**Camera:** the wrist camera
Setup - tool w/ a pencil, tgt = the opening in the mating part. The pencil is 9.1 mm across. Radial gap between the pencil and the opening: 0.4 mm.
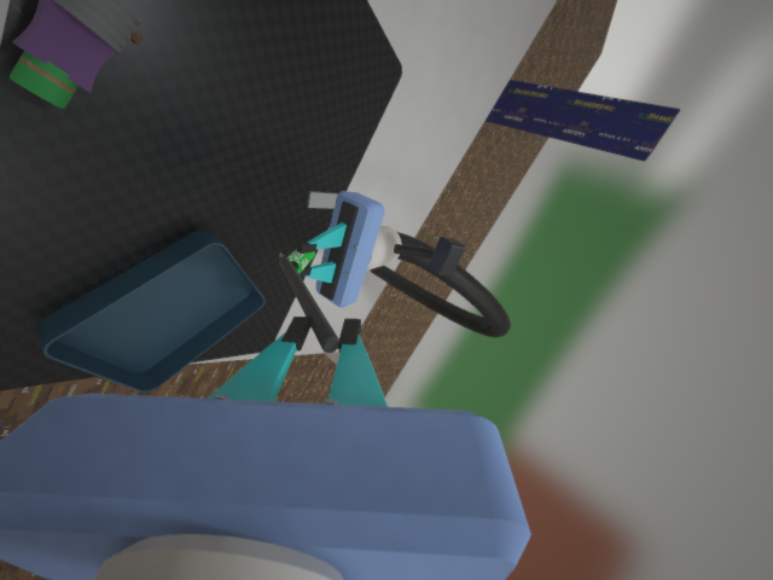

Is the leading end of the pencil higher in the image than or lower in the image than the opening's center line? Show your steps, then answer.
Leading end at [280, 253], opening at [292, 266]
Gap along the axis ≈ 0.4 mm
Pushed straight in, it lands at [280, 253]
Its miss has a component of 12.3 px toward the top of the picture
Scale that way ≈ 1.05 px/mm
Offset = 12.3 / 1.05 = 11.7 mm
So: higher
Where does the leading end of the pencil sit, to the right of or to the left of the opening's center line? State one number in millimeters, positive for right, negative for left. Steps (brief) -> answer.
Leading end at [280, 253], opening at [292, 266]
Gap along the axis ≈ 0.4 mm
Pushed straight in, it lands at [280, 253]
Its miss has a component of 10.5 px left
Scale that way ≈ 1.08 px/mm
Offset = 10.5 / 1.08 = 9.7 mm
So: -9.7
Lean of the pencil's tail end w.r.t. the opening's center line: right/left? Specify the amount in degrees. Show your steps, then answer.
Leading end at [280, 253]
50 mm back along its center line: [291, 273]
If it were straight, that would be at [254, 275]
The difference has a component of 32.9 px right
At about 1.31 px/mm, that's 32.9 / 1.31 = 25.1 mm
Its tail end leans asin(25.1 / 50) = 30° that way, so its leading end points left
So: 30° right
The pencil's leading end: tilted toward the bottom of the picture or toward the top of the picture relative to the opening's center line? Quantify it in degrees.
1° up
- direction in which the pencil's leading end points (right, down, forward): [-0.47, -0.40, 0.79]
